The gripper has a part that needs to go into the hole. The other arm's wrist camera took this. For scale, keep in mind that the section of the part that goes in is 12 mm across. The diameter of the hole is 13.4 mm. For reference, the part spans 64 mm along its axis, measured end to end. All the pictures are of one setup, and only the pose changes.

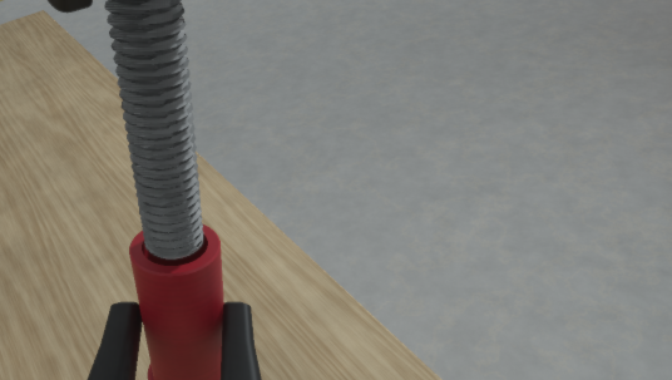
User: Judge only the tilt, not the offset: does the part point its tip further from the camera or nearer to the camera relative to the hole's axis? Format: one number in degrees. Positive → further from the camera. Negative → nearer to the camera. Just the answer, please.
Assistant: 0

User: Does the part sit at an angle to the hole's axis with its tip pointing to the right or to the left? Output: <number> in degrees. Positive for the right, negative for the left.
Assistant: 0

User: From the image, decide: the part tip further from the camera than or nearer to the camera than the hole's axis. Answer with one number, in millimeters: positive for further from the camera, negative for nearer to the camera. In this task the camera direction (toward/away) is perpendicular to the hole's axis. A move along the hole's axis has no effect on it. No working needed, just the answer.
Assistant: 0

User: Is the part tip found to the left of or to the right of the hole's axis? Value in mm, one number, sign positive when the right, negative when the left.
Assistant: 0
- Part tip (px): [174, 242]
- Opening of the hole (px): [174, 244]

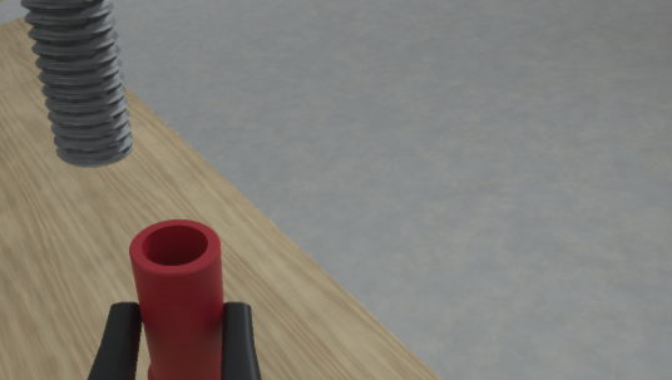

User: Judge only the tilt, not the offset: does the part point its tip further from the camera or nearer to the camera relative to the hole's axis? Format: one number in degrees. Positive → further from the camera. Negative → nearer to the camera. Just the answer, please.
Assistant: -2

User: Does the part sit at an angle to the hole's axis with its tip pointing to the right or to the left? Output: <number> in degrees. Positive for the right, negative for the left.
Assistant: -1

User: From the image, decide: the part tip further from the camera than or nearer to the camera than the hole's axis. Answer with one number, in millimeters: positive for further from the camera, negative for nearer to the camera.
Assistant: -9

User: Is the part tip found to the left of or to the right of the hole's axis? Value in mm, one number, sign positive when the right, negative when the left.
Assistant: -11
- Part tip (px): [96, 150]
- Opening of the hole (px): [174, 244]

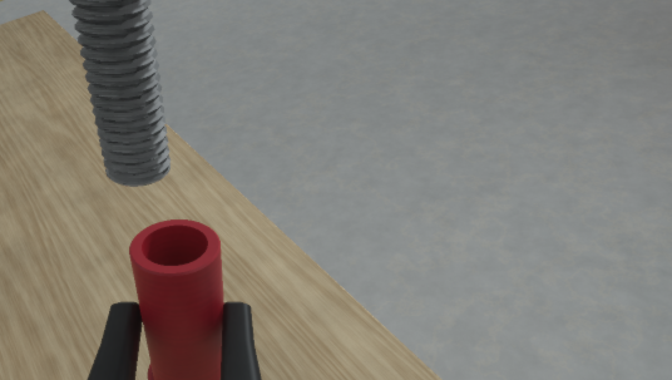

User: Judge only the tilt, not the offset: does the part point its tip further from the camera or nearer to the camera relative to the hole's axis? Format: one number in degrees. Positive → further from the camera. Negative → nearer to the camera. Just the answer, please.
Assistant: 0

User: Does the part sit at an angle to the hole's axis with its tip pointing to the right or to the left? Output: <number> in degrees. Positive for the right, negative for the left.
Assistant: 0

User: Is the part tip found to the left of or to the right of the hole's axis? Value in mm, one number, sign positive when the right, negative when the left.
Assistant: -5
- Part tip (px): [139, 170]
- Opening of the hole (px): [174, 244]

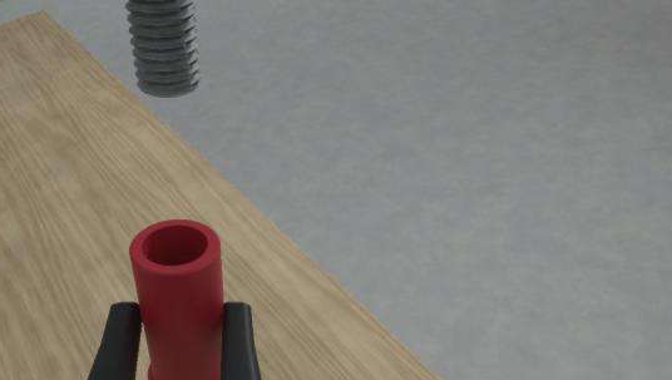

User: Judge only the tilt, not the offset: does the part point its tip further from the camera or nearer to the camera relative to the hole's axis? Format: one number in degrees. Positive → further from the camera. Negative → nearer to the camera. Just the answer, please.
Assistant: +1

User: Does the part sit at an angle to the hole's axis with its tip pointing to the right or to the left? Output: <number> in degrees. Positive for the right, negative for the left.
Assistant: 0

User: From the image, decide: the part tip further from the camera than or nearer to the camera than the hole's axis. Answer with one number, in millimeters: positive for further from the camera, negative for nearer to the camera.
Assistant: +13

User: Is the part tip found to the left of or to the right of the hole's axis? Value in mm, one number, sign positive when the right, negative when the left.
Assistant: +3
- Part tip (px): [169, 84]
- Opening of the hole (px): [174, 244]

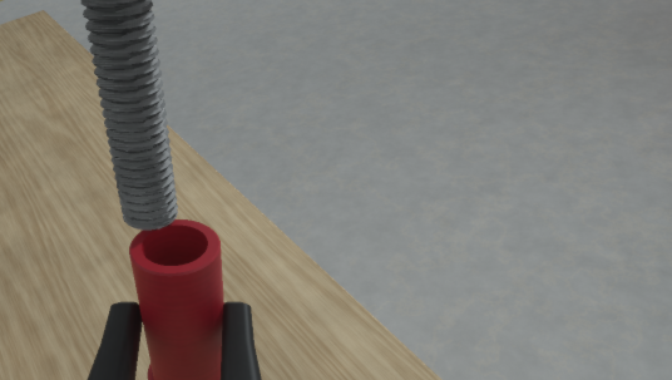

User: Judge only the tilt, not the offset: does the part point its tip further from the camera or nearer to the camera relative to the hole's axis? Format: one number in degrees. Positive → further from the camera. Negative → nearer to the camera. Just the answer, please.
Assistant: -1

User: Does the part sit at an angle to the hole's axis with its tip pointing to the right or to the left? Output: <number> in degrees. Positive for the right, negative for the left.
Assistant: 0

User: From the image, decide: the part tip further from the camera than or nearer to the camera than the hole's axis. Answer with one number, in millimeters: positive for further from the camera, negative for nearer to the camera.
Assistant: +11

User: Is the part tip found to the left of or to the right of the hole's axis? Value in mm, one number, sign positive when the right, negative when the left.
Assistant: -4
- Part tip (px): [151, 215]
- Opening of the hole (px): [174, 244]

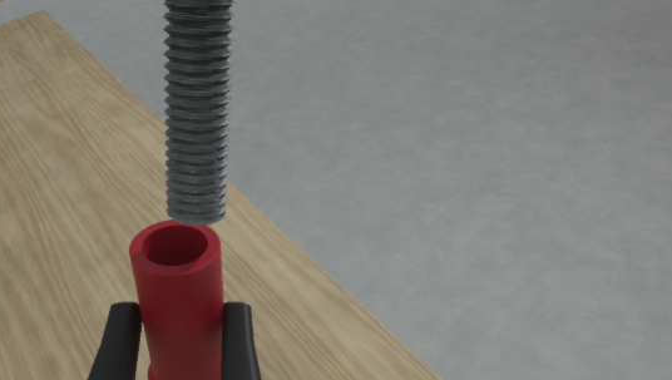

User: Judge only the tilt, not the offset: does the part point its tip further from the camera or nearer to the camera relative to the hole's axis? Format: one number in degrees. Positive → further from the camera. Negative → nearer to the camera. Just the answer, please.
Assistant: -10

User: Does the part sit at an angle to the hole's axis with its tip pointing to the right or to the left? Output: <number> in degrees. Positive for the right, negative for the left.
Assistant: -6

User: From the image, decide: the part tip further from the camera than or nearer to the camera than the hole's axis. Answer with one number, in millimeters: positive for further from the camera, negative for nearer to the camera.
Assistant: +1

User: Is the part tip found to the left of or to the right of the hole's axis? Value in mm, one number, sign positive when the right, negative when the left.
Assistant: +5
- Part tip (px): [196, 213]
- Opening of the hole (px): [174, 244]

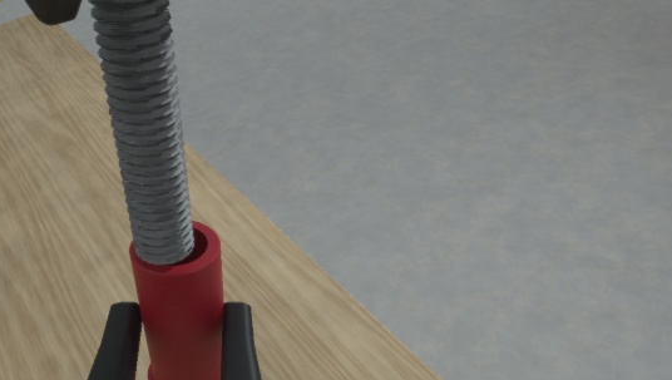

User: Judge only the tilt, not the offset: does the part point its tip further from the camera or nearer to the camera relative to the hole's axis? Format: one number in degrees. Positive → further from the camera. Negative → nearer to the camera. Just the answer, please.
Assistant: 0

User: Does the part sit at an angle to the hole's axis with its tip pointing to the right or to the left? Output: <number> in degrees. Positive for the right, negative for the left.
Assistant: 0

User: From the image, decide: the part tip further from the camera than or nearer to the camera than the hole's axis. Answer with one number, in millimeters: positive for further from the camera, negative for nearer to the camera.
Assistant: -1

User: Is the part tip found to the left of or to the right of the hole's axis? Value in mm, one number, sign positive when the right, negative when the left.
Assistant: -2
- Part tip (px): [165, 247]
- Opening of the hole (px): [174, 244]

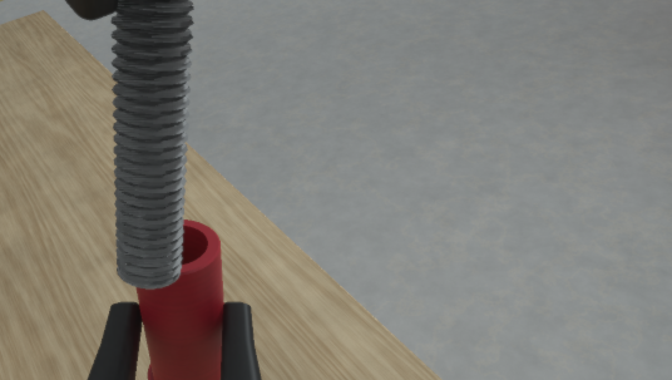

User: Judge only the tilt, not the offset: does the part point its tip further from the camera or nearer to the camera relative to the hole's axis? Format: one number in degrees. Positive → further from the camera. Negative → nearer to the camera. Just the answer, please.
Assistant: -6

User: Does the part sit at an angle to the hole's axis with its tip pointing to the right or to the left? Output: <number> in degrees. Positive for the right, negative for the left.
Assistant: -8

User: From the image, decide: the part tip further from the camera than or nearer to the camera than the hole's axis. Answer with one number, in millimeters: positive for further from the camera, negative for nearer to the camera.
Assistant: -10

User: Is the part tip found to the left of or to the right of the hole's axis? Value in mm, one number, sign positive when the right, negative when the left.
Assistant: -6
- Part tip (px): [149, 272]
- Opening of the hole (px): [174, 244]
